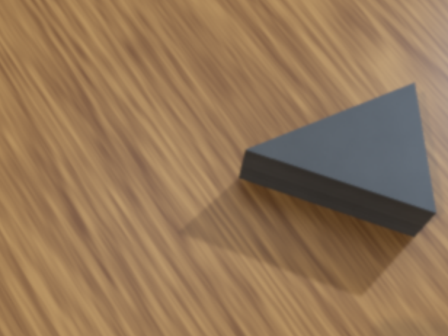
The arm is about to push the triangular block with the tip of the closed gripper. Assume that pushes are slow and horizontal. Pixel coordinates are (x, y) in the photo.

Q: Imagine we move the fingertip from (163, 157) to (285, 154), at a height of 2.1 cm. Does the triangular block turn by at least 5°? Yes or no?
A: No
